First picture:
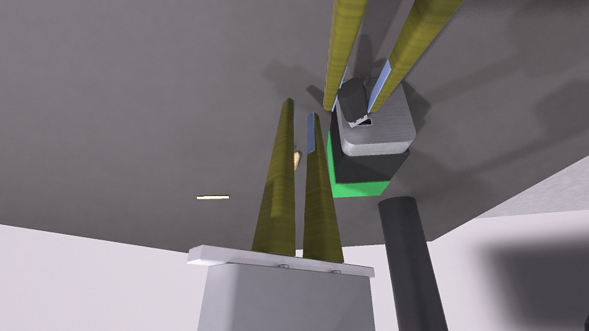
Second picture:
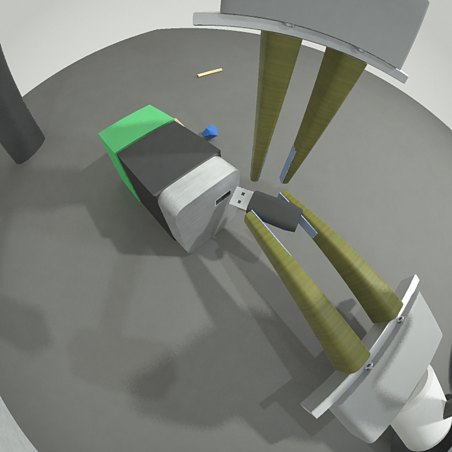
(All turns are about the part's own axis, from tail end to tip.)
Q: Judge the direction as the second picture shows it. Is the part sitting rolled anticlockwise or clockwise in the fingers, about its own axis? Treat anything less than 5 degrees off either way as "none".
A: anticlockwise
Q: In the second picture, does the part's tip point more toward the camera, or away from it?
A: away
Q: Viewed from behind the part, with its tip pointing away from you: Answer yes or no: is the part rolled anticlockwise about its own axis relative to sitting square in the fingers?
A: yes
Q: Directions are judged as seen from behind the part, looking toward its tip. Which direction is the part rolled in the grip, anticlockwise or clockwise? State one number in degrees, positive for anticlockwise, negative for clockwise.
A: 24
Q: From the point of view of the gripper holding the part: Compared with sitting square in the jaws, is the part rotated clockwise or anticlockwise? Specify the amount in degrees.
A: anticlockwise, 24 degrees
